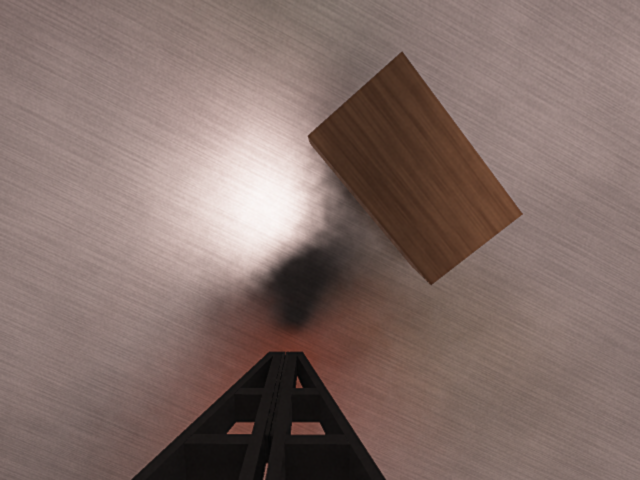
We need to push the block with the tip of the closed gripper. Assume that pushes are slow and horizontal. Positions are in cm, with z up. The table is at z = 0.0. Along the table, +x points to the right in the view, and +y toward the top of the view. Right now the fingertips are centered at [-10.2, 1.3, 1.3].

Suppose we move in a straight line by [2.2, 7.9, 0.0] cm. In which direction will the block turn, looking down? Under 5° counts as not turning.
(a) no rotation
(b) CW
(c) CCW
b
